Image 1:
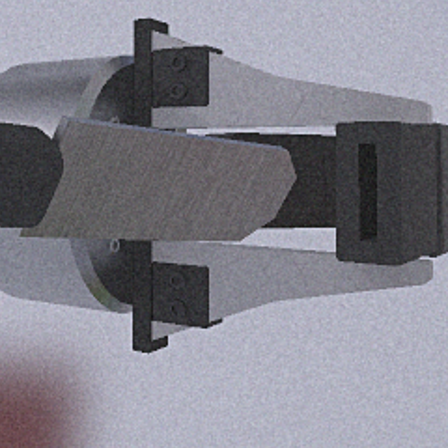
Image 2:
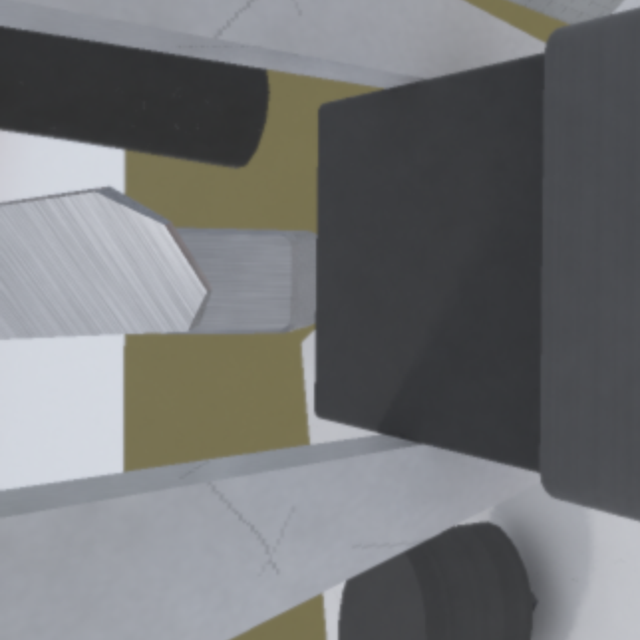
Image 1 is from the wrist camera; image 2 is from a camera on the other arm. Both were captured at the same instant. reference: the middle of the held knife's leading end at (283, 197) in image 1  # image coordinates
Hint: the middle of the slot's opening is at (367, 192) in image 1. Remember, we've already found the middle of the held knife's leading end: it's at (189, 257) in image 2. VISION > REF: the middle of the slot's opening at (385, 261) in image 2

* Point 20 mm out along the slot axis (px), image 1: (342, 194)
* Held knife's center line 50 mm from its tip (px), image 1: (109, 183)
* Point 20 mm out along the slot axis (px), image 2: (304, 260)
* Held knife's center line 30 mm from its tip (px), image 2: (52, 270)
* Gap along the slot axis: 36.2 mm
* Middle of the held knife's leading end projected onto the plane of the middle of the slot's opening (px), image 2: (316, 257)
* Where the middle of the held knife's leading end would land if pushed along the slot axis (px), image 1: (336, 192)
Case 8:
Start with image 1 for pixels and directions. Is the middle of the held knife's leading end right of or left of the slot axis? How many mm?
Left, 6.9 mm
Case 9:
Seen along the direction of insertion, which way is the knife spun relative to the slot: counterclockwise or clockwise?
It's spun clockwise.
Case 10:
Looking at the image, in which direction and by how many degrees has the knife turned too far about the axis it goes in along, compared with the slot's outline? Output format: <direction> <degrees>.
clockwise 30
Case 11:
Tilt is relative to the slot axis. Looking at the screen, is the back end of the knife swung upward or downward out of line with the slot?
upward
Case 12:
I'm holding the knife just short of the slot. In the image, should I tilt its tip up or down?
Up
